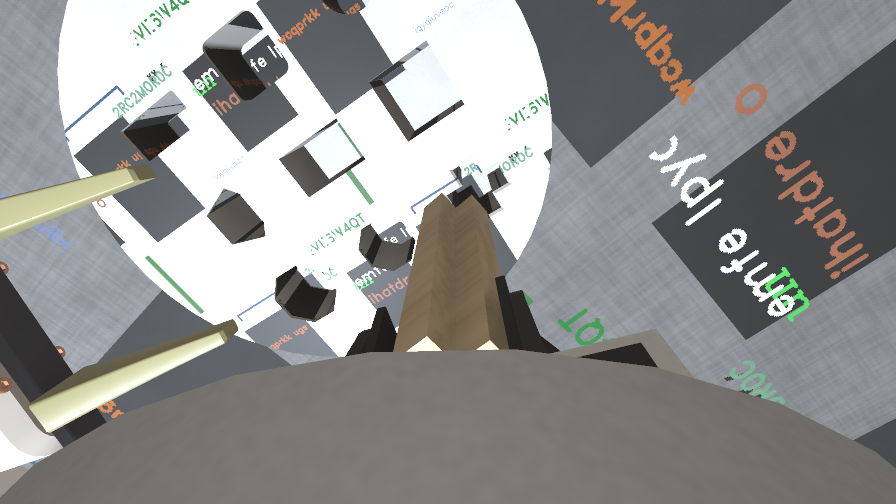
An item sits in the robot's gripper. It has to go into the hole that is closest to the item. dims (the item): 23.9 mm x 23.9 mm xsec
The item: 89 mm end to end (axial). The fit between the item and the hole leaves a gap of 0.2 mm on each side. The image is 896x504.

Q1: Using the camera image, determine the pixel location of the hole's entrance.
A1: (477, 189)

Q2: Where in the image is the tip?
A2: (454, 223)

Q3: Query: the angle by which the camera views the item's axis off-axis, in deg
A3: 20

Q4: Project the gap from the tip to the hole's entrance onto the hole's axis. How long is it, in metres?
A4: 0.0220 m

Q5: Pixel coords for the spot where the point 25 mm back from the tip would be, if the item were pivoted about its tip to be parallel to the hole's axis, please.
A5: (454, 250)

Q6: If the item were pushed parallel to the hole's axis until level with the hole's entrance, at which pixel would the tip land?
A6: (454, 205)

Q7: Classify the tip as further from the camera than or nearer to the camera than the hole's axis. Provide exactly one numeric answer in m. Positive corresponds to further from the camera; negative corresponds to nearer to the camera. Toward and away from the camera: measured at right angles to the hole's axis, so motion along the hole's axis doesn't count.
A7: 0.0060

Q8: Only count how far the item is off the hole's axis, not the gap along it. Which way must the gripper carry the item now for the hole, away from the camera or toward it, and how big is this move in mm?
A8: Toward the camera, 6.0 mm.

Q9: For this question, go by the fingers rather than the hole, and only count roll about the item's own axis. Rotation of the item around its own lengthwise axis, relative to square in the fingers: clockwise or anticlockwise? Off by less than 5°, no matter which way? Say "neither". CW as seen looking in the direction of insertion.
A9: Anticlockwise

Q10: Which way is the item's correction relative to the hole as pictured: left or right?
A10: Right

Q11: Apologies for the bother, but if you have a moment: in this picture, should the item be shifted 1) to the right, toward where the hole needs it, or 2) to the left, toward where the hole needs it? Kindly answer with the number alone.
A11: 1

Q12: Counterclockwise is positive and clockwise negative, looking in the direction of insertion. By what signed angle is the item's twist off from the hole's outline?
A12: +9°

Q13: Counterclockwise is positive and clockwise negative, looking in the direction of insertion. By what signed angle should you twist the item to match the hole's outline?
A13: -9°

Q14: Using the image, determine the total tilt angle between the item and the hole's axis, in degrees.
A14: 0
